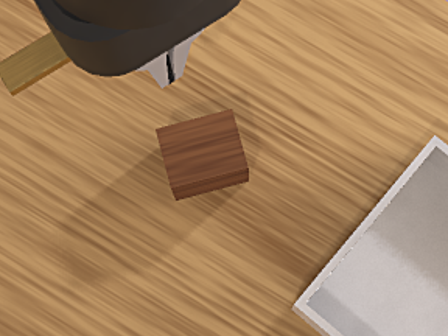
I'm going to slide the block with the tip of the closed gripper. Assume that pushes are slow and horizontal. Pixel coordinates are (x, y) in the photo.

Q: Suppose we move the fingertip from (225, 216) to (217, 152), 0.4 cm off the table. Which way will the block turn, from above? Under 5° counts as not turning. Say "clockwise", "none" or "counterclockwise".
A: counterclockwise
